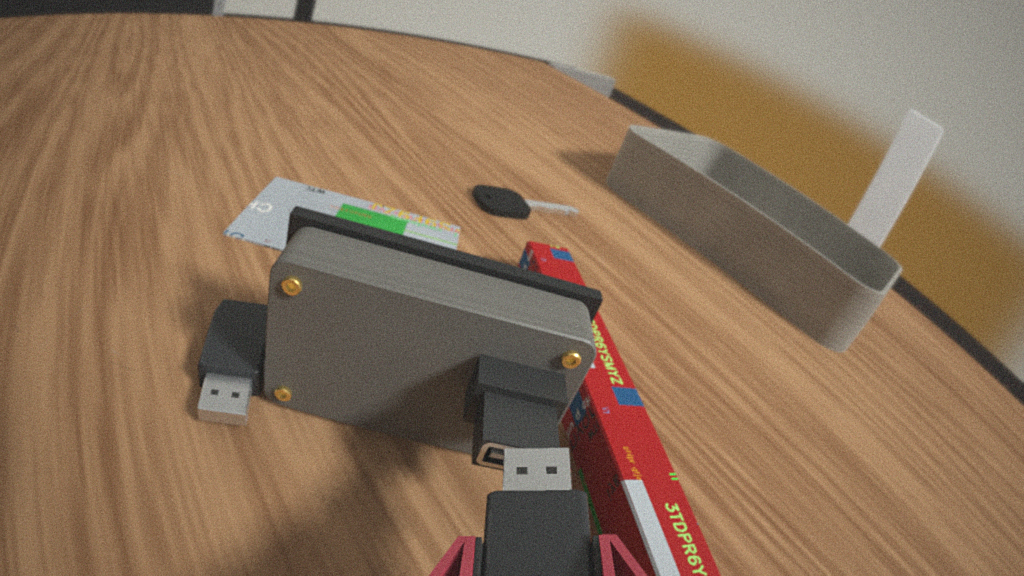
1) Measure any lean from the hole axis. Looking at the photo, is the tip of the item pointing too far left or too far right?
It's pointing too far right.
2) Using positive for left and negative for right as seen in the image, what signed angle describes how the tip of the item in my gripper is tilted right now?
-2°
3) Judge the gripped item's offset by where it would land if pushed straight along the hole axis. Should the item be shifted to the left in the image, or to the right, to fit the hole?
It should be shifted to the left.
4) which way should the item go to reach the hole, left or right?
left
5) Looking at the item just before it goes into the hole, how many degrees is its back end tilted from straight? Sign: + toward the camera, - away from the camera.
+3°
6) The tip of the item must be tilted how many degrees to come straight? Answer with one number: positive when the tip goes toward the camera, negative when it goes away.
+3°
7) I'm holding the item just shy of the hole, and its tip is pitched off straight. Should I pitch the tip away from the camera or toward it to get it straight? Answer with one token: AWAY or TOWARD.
TOWARD
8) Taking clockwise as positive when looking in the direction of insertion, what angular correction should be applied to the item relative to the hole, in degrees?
20°
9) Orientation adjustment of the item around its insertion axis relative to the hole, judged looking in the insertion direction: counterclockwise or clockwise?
clockwise
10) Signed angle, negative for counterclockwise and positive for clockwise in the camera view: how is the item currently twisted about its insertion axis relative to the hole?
-20°
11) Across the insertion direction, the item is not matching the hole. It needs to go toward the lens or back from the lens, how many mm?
Back from the lens, 4 mm.
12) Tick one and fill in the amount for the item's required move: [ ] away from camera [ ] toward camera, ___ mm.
Away from camera, 4 mm
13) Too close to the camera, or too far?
Too close.
